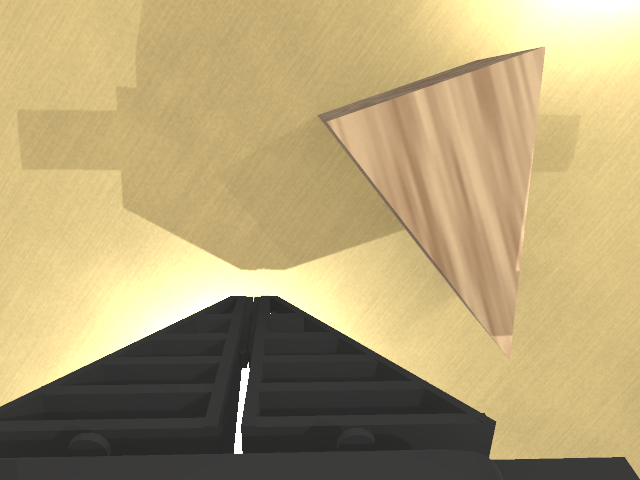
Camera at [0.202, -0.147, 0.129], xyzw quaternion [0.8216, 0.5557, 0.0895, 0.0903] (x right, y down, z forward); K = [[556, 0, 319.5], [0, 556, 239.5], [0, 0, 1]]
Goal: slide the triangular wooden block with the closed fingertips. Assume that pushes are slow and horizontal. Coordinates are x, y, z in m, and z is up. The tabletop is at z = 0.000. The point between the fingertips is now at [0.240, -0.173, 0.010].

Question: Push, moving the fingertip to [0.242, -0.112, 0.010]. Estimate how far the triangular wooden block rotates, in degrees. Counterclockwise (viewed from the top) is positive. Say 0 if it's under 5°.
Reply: 48

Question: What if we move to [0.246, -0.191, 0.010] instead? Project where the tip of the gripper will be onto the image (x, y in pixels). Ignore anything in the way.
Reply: [190, 351]
